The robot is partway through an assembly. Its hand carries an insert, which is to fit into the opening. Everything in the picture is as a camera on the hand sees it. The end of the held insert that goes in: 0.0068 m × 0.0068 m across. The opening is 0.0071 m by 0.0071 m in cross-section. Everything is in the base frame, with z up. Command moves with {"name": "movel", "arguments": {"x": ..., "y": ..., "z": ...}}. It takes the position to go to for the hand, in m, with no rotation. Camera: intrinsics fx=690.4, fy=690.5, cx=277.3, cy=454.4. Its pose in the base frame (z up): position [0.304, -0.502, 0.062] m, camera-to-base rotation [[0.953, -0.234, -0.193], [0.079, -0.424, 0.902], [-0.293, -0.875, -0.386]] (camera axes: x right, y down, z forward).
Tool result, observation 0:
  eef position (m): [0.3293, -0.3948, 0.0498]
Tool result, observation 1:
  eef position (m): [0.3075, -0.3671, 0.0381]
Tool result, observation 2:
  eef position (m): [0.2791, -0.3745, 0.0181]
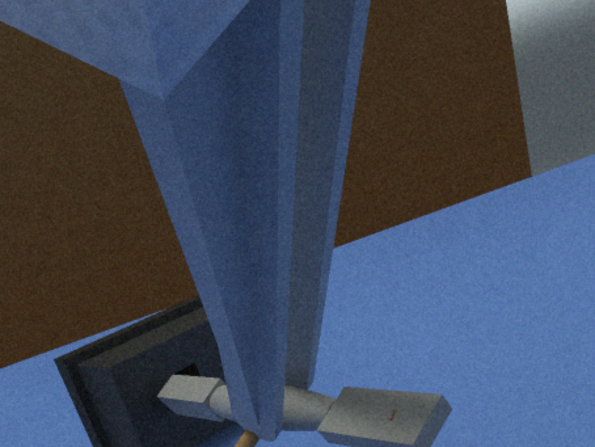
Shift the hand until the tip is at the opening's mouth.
{"name": "movel", "arguments": {"x": 0.2818, "y": -0.3678, "z": 0.0183}}
